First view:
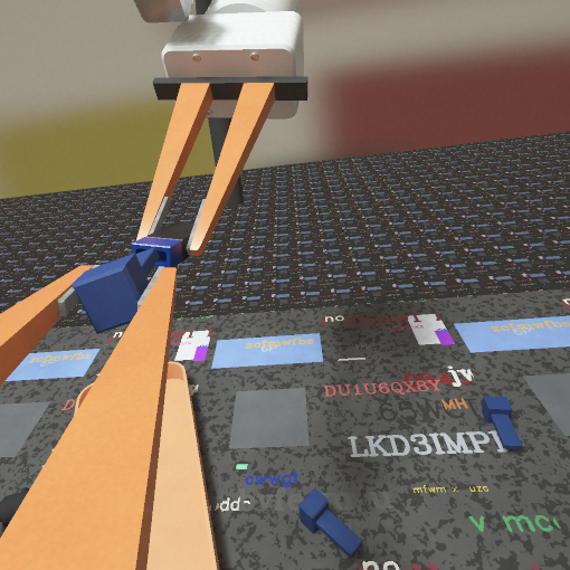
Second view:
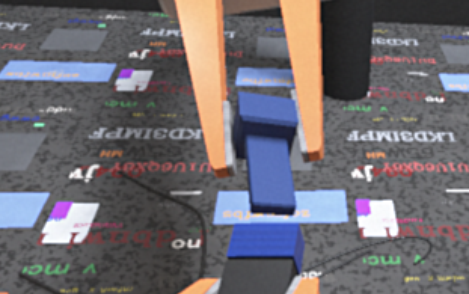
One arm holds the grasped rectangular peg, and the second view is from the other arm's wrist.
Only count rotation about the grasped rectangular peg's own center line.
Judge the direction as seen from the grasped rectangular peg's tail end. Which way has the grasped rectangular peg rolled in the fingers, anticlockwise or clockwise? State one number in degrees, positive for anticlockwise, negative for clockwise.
22
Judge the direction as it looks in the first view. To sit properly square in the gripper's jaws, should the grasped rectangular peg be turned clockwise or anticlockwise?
clockwise
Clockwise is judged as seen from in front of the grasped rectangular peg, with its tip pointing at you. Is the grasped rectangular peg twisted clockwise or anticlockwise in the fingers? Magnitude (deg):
clockwise, 22 deg
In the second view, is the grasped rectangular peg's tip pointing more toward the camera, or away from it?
toward
